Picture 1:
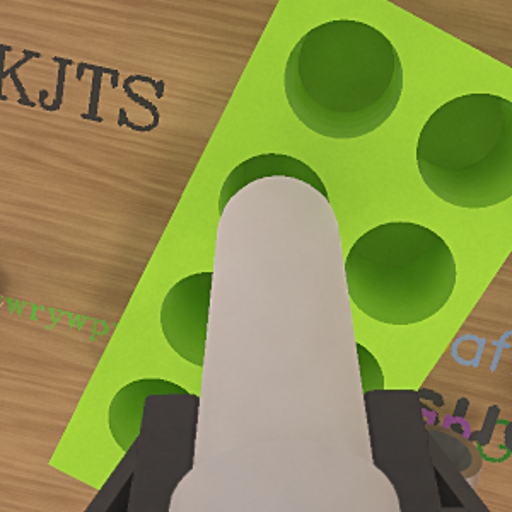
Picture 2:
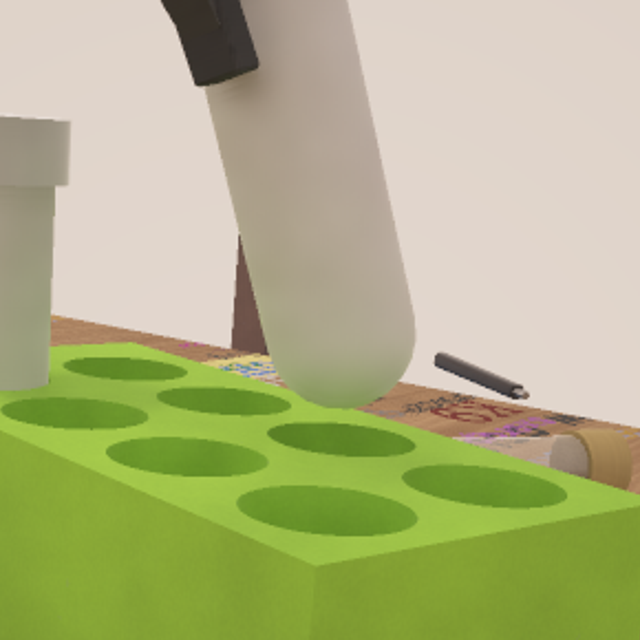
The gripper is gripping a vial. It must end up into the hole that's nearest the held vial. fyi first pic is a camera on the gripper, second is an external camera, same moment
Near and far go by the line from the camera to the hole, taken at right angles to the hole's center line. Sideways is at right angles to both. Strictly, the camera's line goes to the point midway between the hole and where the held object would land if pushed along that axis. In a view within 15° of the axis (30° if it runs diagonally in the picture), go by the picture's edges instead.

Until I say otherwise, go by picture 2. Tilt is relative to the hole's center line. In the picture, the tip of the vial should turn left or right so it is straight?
left

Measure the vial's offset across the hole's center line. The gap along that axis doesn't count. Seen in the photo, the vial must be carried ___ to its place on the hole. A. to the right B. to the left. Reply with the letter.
B

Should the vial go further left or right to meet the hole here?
left

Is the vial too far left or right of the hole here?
right

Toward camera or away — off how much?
2.7 mm toward the camera.
